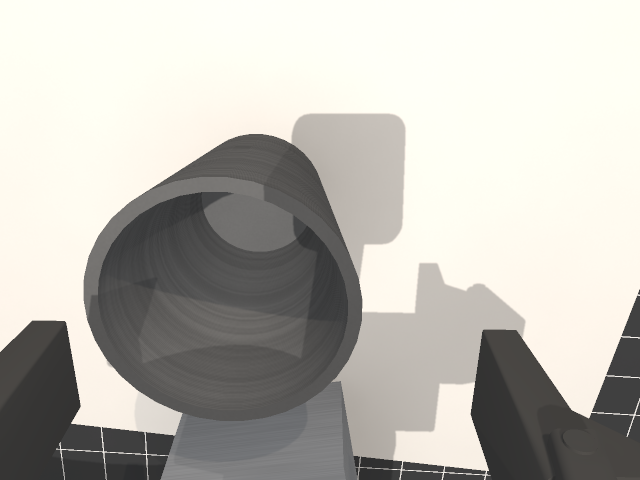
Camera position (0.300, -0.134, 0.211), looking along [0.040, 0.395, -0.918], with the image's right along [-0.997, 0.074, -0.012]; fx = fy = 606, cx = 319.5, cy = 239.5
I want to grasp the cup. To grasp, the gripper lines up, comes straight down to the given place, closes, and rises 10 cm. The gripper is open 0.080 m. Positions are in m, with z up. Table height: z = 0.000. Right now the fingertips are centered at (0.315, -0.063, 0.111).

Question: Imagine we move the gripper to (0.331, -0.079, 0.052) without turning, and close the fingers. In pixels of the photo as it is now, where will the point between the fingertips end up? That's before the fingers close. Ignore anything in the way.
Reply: (232, 201)

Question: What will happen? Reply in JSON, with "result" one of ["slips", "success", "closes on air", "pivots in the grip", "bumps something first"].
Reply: {"result": "success"}

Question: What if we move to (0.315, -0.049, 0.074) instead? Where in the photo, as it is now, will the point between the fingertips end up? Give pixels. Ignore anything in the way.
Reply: (291, 331)

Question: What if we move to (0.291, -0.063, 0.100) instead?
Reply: (393, 333)

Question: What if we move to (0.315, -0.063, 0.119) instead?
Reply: (271, 392)
